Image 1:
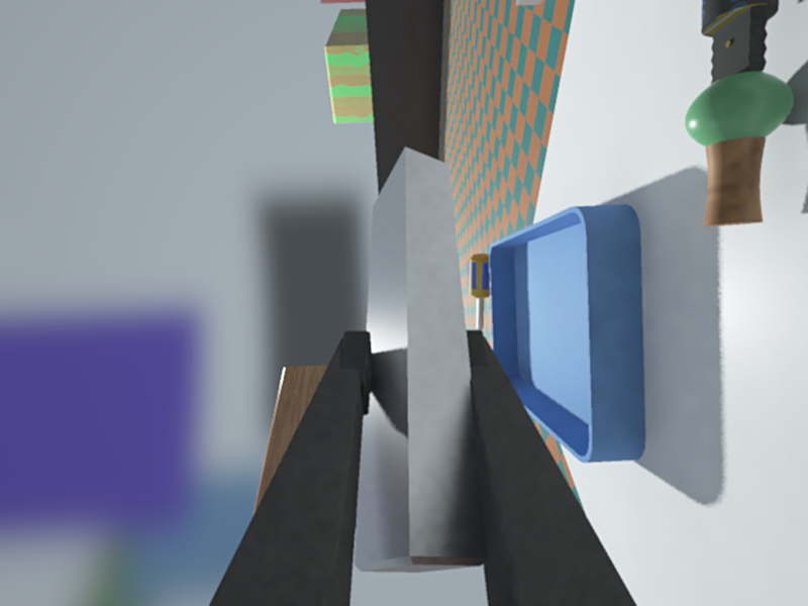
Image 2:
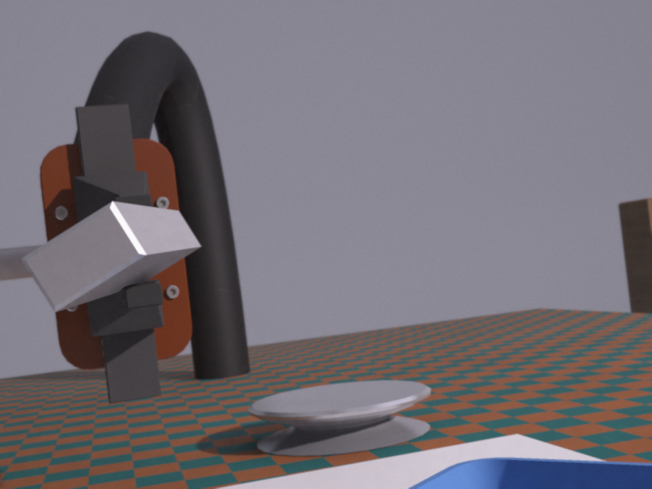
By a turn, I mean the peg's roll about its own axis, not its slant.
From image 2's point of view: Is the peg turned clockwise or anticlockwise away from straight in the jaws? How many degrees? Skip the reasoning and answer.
Anticlockwise, 26 degrees
